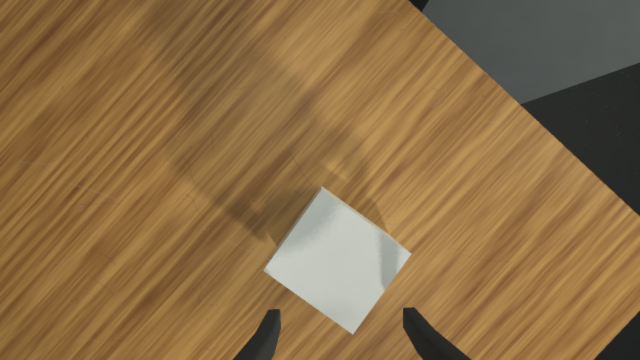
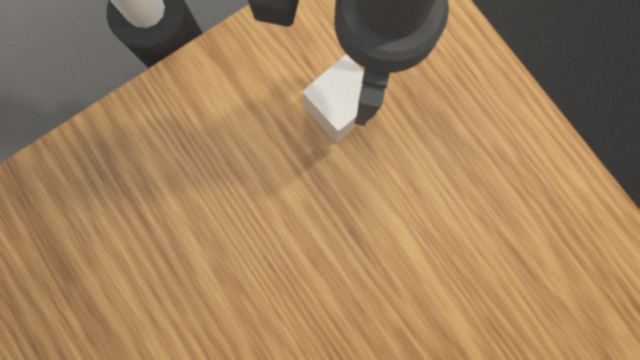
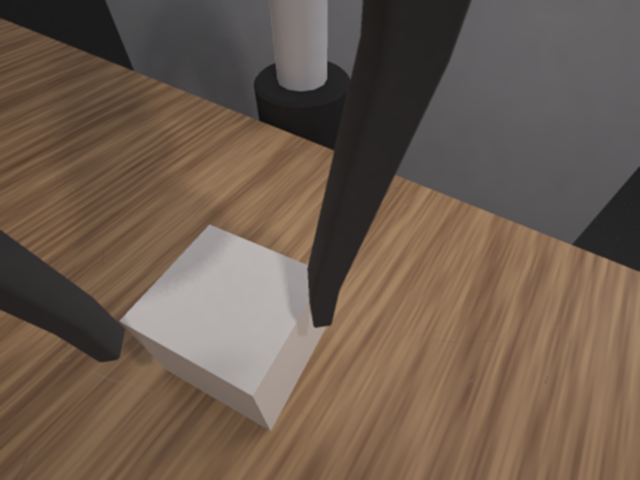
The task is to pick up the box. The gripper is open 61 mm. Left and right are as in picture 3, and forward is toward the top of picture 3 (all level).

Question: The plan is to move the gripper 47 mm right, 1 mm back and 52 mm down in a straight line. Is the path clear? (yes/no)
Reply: no
